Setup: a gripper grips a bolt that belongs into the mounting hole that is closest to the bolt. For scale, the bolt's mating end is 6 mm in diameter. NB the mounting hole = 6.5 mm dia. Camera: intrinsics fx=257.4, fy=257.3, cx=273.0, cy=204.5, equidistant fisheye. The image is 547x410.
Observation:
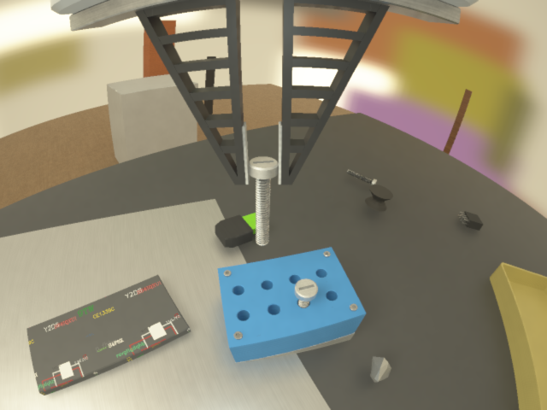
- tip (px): [262, 241]
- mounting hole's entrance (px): [267, 284]
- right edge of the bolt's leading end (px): [268, 241]
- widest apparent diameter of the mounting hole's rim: 12 px
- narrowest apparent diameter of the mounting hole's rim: 9 px
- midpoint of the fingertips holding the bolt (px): [263, 181]
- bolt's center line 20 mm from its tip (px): [262, 205]
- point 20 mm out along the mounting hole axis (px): [266, 262]
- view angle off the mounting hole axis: 34.0 degrees
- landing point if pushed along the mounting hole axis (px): [264, 284]
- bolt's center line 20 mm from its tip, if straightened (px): [260, 207]
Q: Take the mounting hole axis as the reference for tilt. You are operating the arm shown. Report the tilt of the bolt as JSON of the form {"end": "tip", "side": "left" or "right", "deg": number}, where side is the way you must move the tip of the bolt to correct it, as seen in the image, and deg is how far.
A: {"end": "tip", "side": "right", "deg": 2.2}
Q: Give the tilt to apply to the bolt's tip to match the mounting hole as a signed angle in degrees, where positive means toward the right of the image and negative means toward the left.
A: +2.2°
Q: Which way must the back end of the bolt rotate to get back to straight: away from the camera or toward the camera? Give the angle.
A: Toward the camera, 3.5°
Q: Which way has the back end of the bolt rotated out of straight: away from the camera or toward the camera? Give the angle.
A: Away from the camera, 3.5°
